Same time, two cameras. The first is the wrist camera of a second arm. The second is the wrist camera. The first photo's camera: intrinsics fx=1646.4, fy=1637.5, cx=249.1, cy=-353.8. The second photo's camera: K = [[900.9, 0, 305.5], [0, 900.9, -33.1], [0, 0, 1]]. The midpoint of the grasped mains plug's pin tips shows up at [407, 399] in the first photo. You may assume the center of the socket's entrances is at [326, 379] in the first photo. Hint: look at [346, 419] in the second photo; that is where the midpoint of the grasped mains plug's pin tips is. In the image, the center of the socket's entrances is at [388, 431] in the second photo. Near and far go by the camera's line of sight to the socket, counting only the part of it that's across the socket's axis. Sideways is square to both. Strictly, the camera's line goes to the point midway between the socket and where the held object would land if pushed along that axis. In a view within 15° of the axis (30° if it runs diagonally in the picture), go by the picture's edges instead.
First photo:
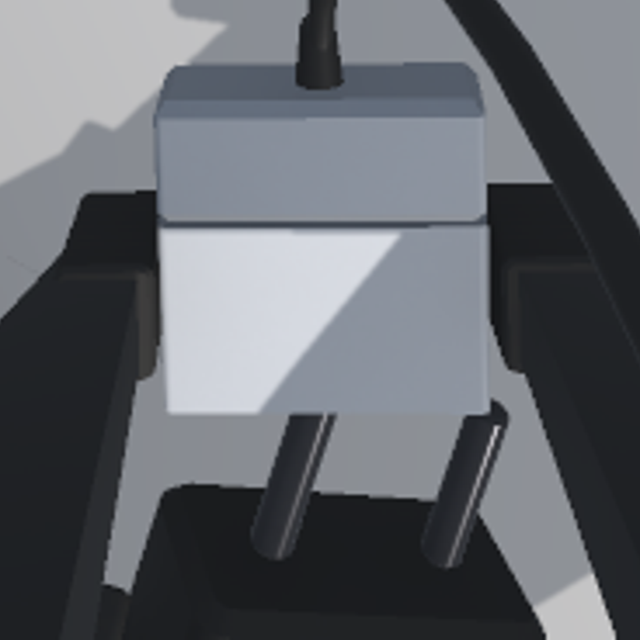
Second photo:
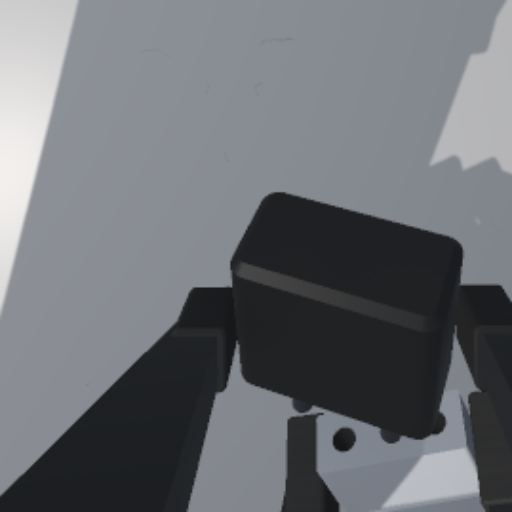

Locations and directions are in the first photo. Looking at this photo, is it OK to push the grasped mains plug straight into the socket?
Not yet. Tilt the grasped mains plug's tail end 18° right, pivoting on its tip. Roll it 20° counterclockwise, as seen from its tail end. Shift the grasped mains plug 7.9 mm left and 2.2 mm closer to the camera. Then guide it straight in.
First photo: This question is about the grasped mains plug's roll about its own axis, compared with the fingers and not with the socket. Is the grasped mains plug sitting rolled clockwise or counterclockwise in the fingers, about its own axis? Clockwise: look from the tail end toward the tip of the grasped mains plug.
clockwise
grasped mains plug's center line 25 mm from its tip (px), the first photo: [334, 615]
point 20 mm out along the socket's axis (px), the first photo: [331, 568]
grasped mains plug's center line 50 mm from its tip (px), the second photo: [347, 258]
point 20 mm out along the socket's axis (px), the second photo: [358, 379]
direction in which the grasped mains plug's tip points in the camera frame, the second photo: [0.02, 0.84, 0.55]
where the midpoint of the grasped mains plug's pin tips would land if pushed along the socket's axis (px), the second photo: [351, 427]
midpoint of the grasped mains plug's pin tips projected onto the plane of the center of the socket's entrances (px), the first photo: [406, 367]
